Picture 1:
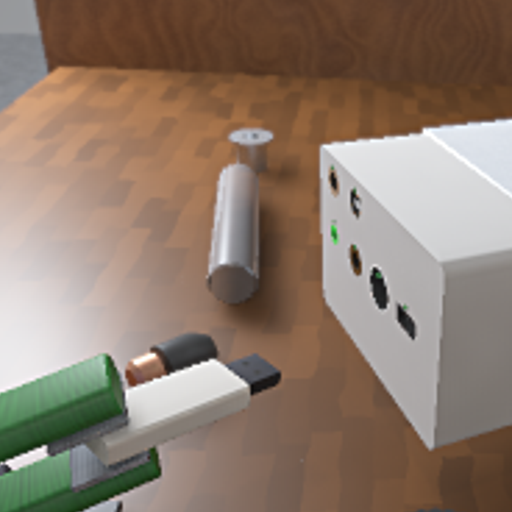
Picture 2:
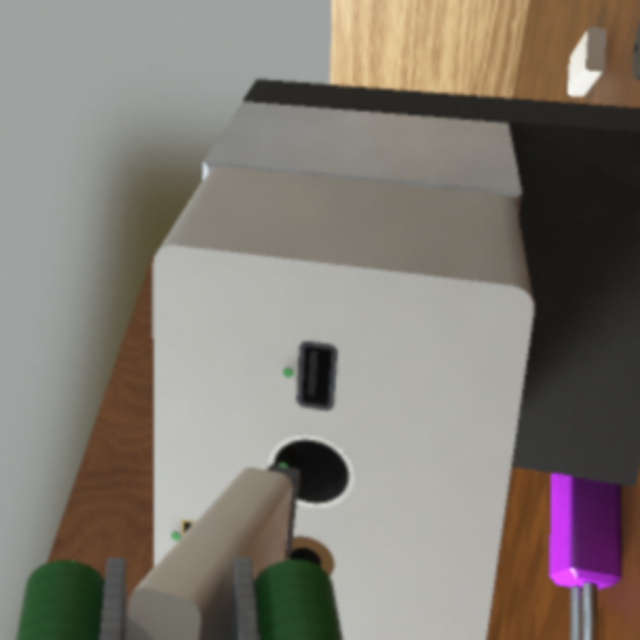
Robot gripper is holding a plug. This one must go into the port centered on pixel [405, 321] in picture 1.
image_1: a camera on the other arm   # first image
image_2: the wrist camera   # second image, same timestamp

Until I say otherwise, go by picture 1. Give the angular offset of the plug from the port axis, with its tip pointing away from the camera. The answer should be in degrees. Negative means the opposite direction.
20
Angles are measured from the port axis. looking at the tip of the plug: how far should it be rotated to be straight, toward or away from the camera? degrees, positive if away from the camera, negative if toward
-20°
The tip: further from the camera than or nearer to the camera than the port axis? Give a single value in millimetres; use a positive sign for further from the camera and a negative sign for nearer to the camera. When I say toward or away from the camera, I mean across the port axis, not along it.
-6.2
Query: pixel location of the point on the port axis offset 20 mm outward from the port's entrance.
(346,334)
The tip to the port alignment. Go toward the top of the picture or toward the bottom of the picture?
up
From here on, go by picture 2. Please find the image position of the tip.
(280,507)
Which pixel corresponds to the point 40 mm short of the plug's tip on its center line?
(193,634)
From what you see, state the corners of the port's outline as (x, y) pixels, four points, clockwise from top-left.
(304,345), (332,349), (328,406), (301,402)
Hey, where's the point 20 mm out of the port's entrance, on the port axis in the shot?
(302,439)
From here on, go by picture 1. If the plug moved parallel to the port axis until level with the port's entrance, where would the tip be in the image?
(415,333)
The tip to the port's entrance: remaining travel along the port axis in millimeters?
46.7 mm
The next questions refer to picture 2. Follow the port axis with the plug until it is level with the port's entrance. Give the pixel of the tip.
(319,341)
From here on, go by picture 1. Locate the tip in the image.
(268,368)
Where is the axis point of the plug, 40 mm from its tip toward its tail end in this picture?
(134,420)
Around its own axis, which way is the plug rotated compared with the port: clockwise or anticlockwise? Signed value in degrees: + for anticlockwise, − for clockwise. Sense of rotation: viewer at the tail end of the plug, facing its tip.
0
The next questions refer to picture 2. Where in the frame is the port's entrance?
(316,376)
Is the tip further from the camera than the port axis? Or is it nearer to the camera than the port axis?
nearer
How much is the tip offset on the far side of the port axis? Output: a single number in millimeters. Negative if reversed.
-7.7
